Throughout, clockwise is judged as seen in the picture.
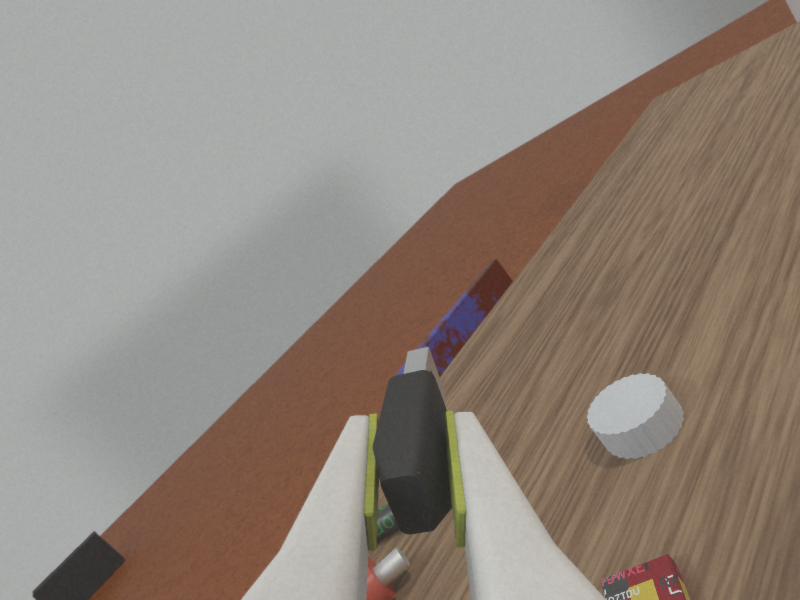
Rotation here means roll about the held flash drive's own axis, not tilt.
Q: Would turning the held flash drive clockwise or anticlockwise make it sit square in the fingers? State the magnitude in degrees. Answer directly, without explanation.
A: clockwise, 16.4 deg
